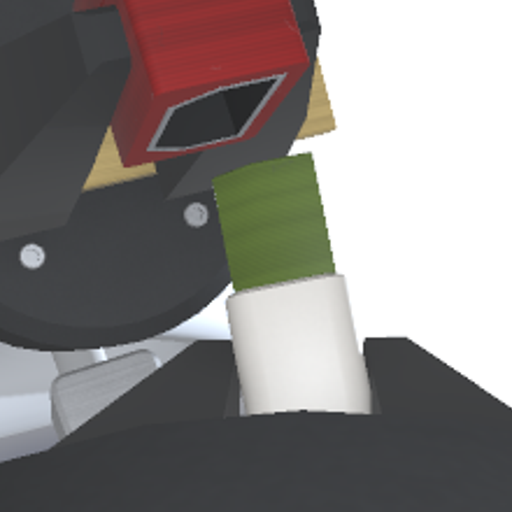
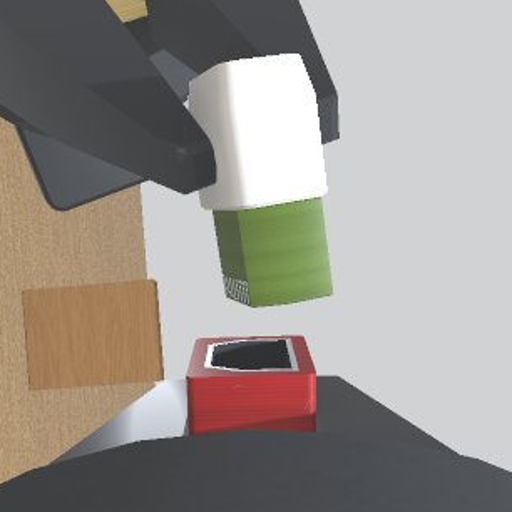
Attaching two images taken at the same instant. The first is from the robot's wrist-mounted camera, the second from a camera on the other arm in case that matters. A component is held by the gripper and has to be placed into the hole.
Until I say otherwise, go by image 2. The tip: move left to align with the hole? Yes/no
yes

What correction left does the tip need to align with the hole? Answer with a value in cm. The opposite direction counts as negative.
0.42

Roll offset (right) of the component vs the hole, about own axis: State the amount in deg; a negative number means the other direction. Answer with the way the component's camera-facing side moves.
17

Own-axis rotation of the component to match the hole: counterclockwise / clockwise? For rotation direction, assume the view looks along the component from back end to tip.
clockwise

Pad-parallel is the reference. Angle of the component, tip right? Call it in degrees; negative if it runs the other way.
-10

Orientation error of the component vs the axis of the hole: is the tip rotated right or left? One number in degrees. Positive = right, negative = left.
7

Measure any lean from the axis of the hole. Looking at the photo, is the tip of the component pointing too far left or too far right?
It's pointing too far right.
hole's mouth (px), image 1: [210, 118]
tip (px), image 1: [263, 182]
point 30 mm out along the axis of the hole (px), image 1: [280, 338]
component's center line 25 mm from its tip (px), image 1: [300, 370]
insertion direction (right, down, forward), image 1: [-0.30, -0.95, 0.07]
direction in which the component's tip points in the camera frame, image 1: [-0.19, -0.98, 0.10]
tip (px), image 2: [273, 295]
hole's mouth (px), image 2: [250, 354]
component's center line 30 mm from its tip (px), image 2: [247, 107]
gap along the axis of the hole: 0.98 cm
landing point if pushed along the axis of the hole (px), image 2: [274, 353]
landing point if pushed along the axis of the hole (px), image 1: [240, 111]
